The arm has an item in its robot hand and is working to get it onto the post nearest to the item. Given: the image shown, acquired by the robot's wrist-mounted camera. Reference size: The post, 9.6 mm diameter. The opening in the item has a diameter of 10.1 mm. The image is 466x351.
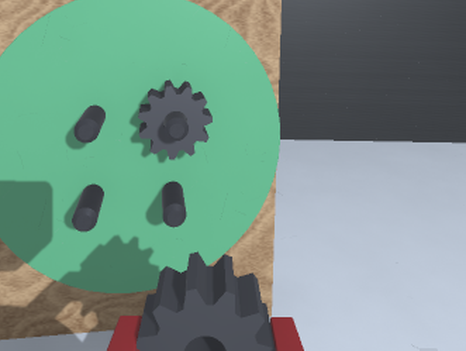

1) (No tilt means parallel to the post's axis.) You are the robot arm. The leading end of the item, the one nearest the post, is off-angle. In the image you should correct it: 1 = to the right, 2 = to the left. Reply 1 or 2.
2
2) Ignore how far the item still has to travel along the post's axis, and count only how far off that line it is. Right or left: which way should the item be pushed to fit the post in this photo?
It should be pushed to the left.
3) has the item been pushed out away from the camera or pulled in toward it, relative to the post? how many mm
pulled in toward the camera, 5.3 mm
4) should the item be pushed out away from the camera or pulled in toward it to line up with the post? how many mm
pushed out away from the camera, 5.3 mm
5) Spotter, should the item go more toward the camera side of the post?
No
